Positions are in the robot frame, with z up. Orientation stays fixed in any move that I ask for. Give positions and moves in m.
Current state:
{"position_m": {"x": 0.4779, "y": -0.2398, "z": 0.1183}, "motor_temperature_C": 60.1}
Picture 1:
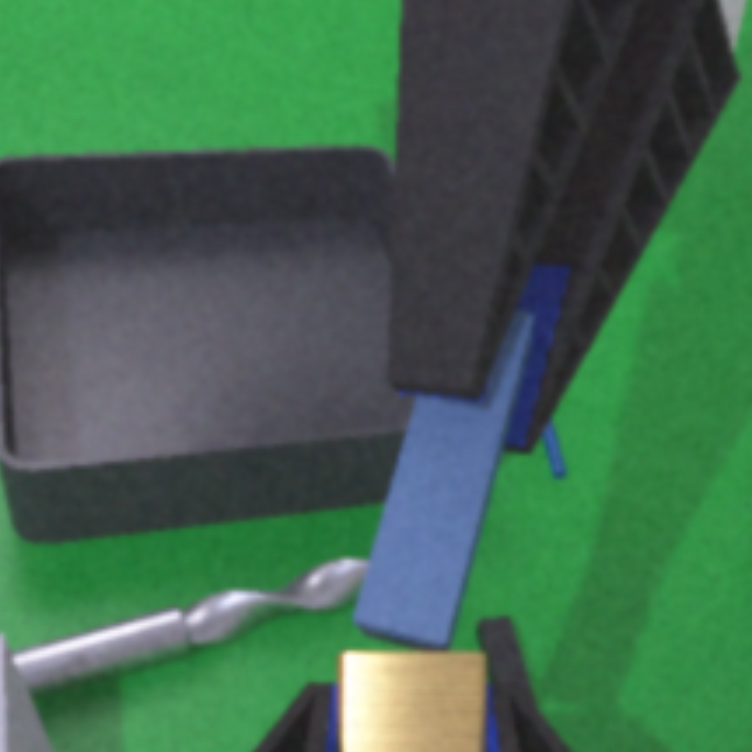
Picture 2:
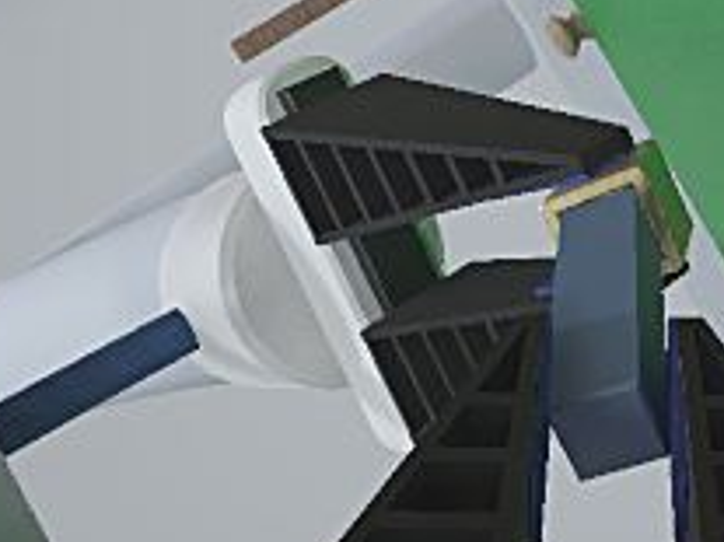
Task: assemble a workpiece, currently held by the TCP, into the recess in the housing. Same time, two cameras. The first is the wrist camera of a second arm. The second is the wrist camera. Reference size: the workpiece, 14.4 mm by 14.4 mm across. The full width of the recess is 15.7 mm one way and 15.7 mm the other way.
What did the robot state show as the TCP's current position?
{"x": 0.4779, "y": -0.2398, "z": 0.1183}

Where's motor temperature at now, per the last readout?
60.1 C
